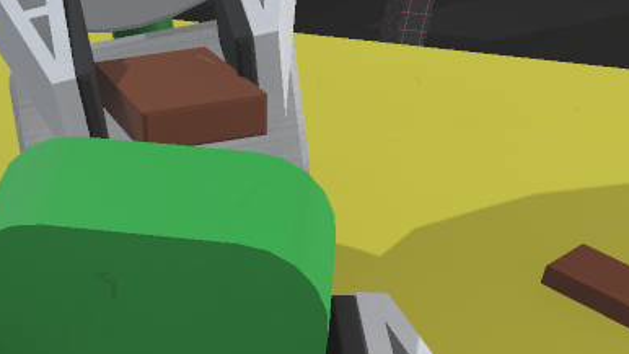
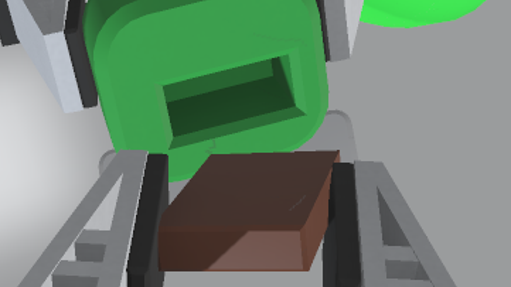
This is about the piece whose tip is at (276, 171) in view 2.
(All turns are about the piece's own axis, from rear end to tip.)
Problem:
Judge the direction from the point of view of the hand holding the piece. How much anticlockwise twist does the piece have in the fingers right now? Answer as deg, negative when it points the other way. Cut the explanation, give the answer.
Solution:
9

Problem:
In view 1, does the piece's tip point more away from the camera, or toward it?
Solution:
Toward

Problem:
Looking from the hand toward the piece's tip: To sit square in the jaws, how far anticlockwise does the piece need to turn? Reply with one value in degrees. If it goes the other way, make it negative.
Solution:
-9
